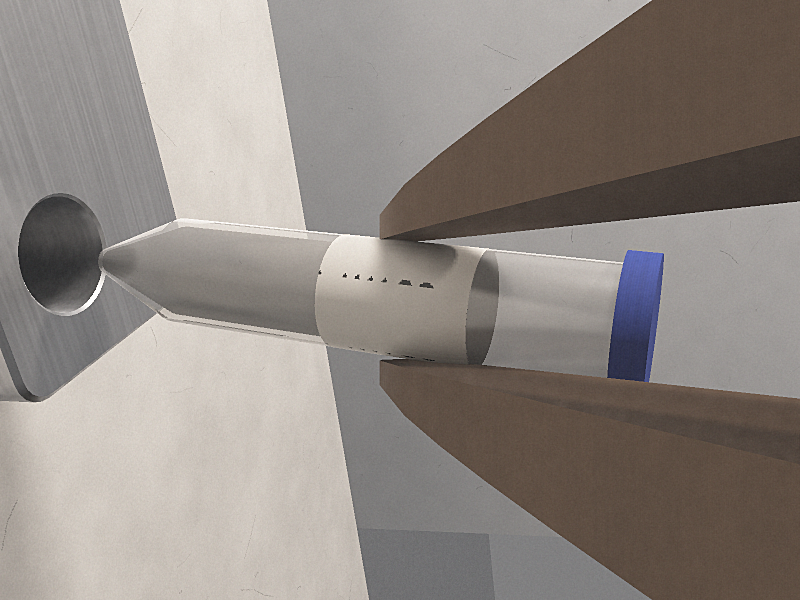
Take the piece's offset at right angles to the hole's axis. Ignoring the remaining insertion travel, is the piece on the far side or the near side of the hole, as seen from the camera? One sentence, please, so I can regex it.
It is on the far side.
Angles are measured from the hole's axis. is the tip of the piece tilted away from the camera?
yes
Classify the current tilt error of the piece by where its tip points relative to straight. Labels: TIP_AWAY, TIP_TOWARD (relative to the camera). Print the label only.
TIP_AWAY
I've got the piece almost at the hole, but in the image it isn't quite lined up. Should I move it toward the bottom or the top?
top
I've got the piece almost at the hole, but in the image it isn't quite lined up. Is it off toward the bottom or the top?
bottom
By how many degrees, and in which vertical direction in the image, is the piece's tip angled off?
7° up
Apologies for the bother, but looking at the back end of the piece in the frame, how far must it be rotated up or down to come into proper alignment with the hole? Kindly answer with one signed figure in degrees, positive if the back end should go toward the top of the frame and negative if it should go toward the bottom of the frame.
+7°
